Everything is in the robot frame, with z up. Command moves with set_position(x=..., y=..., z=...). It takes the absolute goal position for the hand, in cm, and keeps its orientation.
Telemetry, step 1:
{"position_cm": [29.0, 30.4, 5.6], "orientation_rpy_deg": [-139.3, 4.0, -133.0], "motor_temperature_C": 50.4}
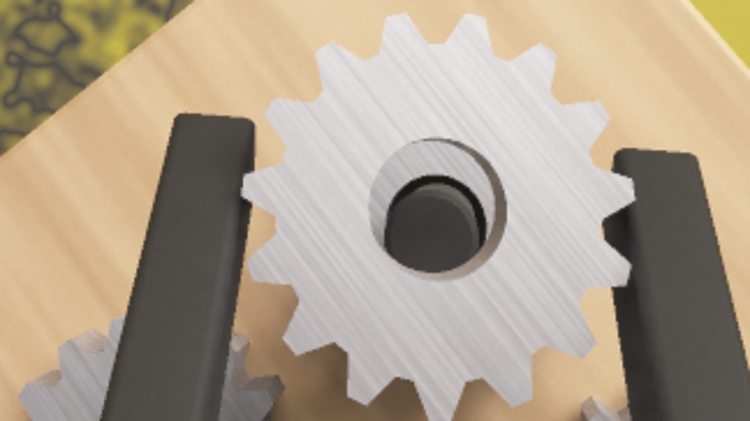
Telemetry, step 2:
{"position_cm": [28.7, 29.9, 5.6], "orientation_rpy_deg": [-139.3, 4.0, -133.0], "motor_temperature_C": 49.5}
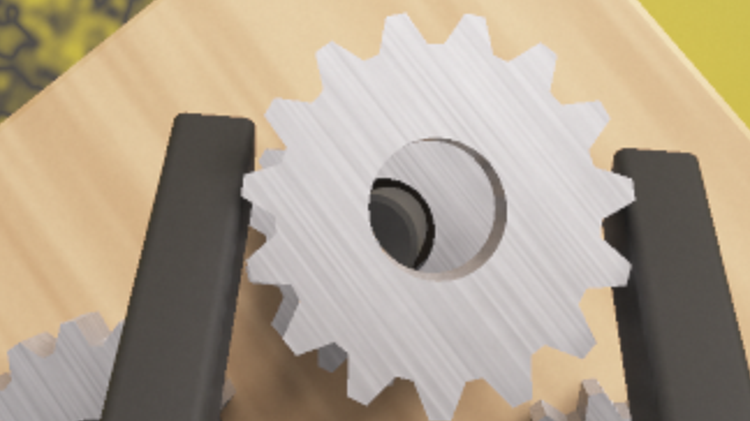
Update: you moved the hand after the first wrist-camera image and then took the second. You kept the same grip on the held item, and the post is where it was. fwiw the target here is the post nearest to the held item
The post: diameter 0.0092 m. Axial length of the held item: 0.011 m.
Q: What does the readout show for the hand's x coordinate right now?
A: 28.7 cm
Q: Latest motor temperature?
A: 49.5 C
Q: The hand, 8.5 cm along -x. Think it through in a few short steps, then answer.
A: Now at [28.7, 29.9, 5.6]
Move by [-8.5, 0.0, 0.0]
x: 28.7 - 8.5 = 20.2
y: 29.9 + 0.0 = 29.9
z: 5.6 + 0.0 = 5.6
Answer: set_position(x=20.2, y=29.9, z=5.6)
